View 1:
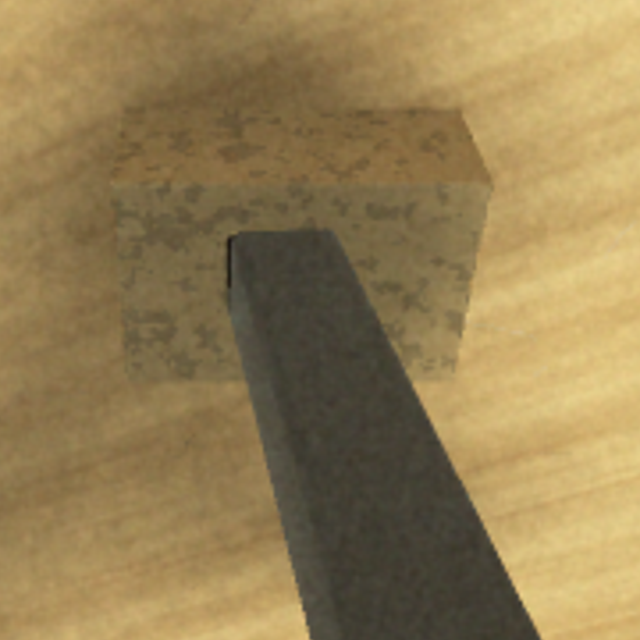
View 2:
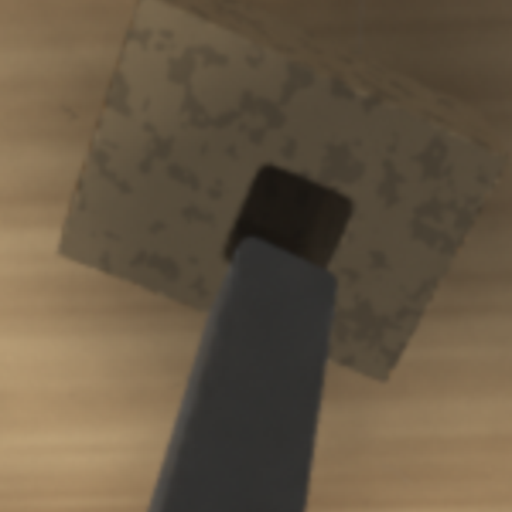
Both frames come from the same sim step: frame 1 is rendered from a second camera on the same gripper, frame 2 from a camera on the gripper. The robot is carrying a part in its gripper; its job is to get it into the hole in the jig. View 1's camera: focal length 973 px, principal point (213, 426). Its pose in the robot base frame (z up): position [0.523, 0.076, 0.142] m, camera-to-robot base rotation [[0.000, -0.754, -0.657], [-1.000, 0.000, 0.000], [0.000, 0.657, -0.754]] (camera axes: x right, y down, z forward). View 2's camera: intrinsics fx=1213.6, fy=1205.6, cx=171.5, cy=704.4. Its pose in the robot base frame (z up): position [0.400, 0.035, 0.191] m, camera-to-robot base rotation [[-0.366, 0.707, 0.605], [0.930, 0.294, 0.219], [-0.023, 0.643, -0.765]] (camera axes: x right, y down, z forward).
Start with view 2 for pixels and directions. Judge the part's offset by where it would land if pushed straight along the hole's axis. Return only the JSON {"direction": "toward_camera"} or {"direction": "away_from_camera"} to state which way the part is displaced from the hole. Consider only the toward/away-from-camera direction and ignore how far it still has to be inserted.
{"direction": "away_from_camera"}

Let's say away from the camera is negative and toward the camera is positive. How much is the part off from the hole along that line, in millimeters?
-5.1 mm

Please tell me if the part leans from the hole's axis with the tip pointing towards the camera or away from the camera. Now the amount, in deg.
2° towards

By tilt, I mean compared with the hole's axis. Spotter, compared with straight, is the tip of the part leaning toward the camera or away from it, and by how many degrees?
Toward the camera, 2°

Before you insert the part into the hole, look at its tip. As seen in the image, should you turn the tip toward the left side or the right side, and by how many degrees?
The left side, 8 degrees

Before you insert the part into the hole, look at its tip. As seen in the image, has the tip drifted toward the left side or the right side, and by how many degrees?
The right side, 8 degrees
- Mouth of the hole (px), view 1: (276, 278)
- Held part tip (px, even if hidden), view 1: (282, 277)
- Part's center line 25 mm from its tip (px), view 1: (319, 380)
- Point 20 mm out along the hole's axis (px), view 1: (284, 364)
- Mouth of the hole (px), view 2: (288, 232)
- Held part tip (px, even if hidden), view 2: (272, 300)
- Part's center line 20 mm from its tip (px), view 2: (255, 372)
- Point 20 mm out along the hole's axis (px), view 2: (296, 288)
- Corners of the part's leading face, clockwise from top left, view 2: (247, 237), (337, 277), (295, 359), (210, 321)
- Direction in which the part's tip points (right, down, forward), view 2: [0.16, -0.68, 0.72]
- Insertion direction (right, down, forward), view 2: [0.02, -0.64, 0.77]
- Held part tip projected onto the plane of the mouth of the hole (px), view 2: (269, 273)
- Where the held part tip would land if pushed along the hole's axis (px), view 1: (278, 240)
